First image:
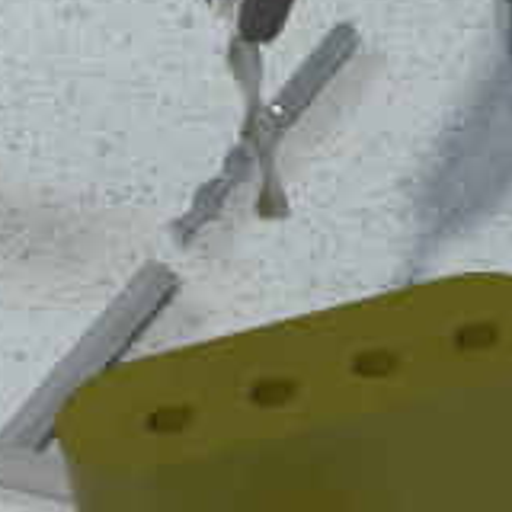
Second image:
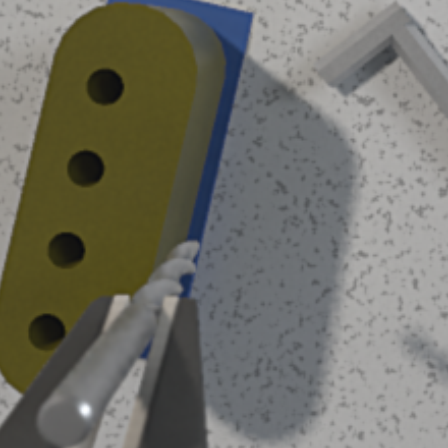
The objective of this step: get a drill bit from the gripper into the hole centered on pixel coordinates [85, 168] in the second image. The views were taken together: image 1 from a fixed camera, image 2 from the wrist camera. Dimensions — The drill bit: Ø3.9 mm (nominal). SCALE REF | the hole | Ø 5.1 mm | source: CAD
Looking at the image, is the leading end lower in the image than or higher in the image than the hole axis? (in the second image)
Lower
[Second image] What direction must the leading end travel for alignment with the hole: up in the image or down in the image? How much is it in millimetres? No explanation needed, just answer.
9.5 mm up
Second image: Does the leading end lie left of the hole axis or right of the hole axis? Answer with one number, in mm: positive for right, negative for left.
15.5
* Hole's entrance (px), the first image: (273, 391)
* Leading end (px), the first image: (272, 215)
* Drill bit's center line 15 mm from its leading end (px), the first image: (251, 101)
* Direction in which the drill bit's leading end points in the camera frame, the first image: [0.11, 0.78, 0.62]
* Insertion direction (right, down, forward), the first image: [0.11, 0.78, 0.62]
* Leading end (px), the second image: (188, 253)
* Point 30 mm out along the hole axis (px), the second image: (10, 206)
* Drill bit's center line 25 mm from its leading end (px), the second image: (148, 308)
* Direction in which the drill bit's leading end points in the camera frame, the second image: [-0.04, -0.01, 1.00]
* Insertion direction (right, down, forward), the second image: [-0.04, -0.01, 1.00]
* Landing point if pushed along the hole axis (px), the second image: (200, 237)
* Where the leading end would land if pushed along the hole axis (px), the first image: (286, 289)
